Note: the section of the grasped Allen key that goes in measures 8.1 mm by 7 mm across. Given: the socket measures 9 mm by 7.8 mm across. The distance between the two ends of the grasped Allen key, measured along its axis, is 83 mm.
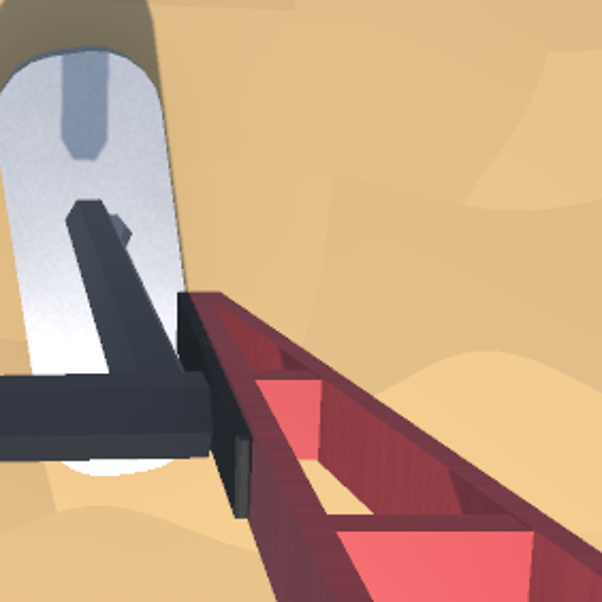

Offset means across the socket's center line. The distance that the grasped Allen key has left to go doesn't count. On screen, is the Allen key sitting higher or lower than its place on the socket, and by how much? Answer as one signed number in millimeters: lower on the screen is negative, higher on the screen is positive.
+5.6 mm
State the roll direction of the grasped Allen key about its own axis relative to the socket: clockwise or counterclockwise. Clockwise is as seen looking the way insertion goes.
Clockwise
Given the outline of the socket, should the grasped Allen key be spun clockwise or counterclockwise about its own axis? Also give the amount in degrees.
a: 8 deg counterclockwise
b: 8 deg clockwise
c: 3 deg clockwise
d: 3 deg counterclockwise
a
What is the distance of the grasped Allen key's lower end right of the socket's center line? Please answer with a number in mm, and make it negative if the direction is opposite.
-3.9
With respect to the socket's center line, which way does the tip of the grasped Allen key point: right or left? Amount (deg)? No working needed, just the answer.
Left, 3 deg
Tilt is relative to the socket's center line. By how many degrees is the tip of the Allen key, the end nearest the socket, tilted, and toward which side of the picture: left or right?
3° to the left
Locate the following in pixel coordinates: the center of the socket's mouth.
(107, 236)
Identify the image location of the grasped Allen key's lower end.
(88, 218)
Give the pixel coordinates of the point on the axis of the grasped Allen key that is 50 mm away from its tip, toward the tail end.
(125, 315)
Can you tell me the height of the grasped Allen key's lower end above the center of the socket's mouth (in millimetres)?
9.4 mm
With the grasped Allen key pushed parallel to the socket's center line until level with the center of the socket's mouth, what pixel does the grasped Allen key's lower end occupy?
(86, 205)
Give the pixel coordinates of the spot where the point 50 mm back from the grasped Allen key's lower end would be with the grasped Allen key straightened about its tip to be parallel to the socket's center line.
(106, 317)
